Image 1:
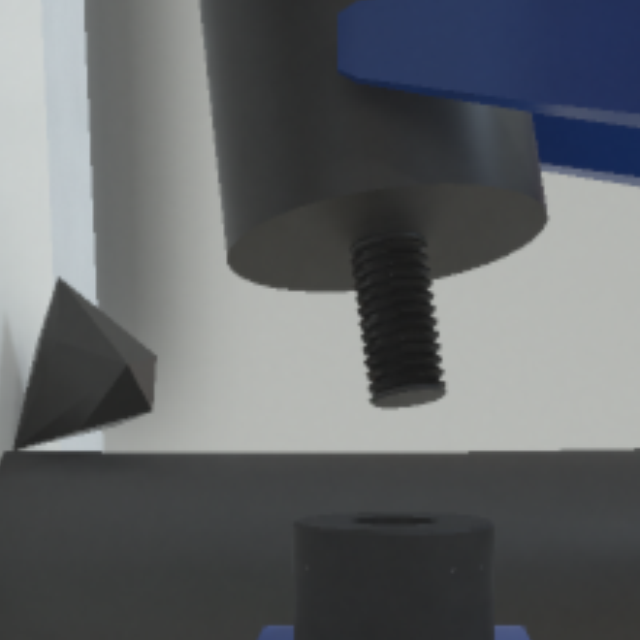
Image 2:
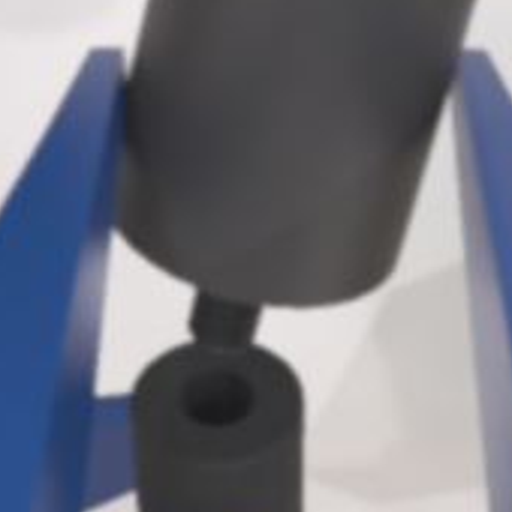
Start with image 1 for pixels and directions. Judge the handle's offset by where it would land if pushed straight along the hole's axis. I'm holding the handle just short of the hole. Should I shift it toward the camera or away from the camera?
I should shift it toward the camera.
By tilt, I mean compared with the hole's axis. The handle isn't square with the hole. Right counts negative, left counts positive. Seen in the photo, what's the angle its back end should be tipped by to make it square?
-8°
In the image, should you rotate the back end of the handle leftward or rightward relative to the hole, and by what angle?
Rightward, 8°
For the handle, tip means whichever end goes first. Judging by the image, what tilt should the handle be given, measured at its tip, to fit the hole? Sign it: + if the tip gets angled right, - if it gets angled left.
-8°
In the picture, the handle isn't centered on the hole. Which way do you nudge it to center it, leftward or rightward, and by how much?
Leftward, 1 mm
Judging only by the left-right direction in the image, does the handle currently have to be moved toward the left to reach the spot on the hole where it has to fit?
Yes
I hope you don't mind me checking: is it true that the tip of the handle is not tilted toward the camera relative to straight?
No
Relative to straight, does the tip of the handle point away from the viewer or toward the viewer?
toward
